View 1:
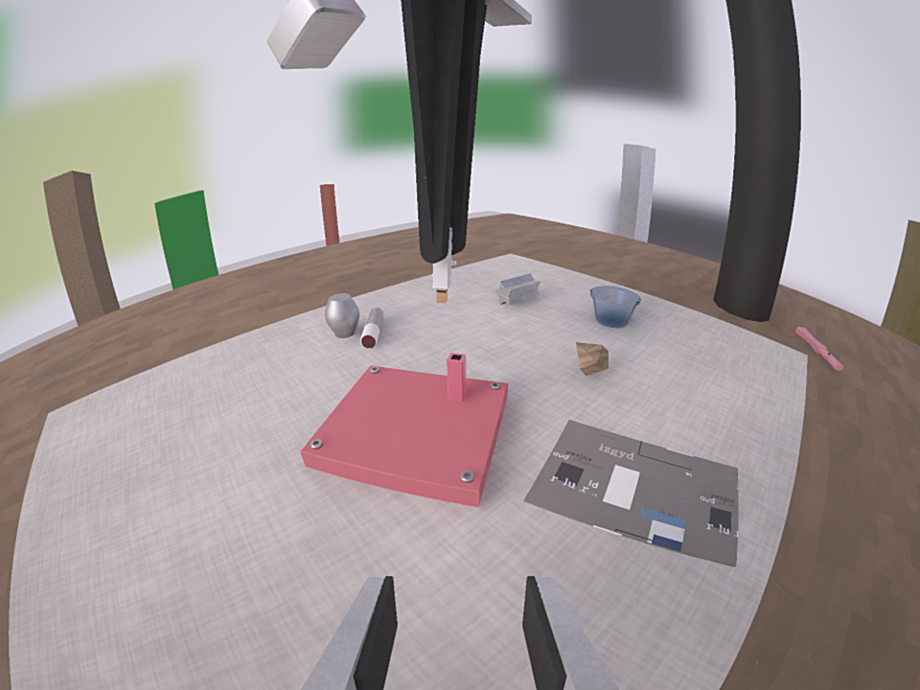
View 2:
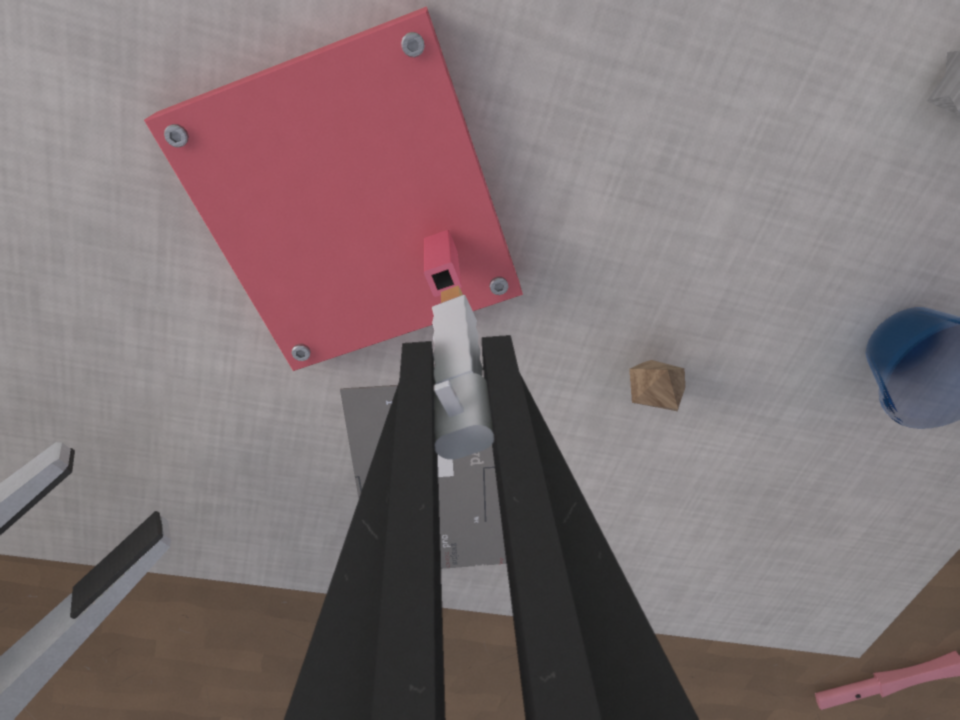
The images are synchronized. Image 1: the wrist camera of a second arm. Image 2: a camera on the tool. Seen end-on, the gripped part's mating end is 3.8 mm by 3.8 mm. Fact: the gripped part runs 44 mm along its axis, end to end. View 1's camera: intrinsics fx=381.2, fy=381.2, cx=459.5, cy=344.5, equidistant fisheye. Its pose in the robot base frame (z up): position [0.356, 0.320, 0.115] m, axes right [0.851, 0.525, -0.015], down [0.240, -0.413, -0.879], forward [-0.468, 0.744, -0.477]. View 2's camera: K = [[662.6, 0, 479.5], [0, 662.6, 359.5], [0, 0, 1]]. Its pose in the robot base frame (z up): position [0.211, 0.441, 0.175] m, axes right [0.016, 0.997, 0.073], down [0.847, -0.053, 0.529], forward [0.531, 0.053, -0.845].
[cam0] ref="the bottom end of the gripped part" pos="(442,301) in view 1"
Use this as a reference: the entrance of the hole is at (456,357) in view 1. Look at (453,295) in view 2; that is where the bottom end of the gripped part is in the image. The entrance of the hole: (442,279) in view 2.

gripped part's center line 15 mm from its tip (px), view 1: (442,267)
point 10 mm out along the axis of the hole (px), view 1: (455,337)
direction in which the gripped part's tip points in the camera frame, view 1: [-0.02, 0.87, 0.50]
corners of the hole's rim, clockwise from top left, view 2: (430,274), (448,268), (454,284), (437,290)
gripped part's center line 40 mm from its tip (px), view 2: (463,425)
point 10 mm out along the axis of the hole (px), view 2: (443,298)
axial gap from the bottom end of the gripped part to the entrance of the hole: 24.2 mm
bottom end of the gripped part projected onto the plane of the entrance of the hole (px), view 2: (449,249)
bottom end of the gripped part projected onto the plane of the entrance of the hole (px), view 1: (444,351)

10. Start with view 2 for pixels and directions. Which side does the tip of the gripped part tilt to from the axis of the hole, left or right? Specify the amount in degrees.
0 degrees

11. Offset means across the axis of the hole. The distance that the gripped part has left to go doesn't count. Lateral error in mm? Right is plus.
2.0 mm

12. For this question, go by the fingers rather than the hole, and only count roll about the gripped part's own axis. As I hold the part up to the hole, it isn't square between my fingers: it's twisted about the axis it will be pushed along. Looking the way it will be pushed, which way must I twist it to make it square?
Clockwise

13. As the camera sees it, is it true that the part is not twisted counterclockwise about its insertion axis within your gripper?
No

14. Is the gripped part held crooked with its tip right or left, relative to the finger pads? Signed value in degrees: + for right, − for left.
0

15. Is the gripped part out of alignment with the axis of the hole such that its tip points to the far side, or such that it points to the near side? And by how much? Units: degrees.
near side, 3 degrees

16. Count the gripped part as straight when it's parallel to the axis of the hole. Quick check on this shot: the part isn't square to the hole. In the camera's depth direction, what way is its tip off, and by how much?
Toward the camera, 3°

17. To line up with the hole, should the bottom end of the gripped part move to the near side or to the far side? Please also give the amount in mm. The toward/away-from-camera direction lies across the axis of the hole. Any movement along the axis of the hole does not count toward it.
far side, 7.7 mm

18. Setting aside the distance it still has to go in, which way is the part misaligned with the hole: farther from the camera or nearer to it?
Nearer

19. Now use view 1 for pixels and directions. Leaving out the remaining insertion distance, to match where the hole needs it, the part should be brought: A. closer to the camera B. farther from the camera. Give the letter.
A
